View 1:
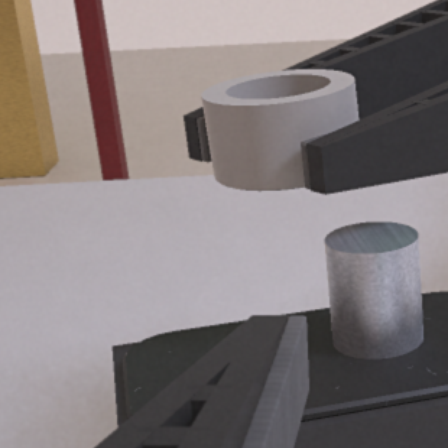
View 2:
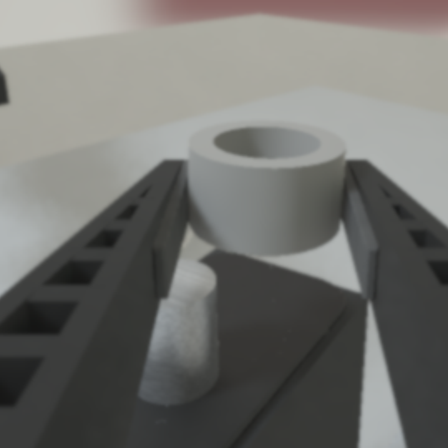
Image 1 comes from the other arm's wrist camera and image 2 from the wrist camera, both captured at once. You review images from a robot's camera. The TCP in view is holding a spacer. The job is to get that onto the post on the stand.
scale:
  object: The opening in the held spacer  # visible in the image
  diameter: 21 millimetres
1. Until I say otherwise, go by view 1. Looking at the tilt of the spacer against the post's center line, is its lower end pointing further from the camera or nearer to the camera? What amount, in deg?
0 deg

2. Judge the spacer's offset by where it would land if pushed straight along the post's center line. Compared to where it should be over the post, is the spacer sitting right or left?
left

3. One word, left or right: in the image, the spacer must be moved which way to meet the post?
right

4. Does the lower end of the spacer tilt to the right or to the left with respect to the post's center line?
right

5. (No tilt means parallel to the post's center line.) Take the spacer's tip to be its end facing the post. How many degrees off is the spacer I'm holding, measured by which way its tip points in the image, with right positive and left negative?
2°

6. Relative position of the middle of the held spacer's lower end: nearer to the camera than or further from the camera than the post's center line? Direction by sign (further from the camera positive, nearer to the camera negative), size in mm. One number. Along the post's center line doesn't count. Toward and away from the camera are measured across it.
+12.3

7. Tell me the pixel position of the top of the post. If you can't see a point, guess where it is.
(371, 237)

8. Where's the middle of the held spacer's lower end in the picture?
(289, 168)

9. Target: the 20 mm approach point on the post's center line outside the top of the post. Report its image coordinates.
(365, 140)

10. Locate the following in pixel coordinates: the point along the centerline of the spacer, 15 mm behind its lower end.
(279, 96)

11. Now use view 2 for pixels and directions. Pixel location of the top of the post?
(169, 282)

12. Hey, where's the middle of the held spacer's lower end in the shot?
(264, 221)

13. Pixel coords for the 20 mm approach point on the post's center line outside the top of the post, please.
(164, 191)

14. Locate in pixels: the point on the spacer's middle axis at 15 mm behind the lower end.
(266, 151)

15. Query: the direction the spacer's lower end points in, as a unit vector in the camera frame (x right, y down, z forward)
[-0.03, 0.95, 0.31]

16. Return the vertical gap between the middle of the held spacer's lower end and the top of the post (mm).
11.9 mm

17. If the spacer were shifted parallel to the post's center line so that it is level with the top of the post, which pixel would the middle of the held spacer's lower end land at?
(264, 272)

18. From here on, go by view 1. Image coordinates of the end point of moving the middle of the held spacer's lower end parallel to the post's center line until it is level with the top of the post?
(294, 223)
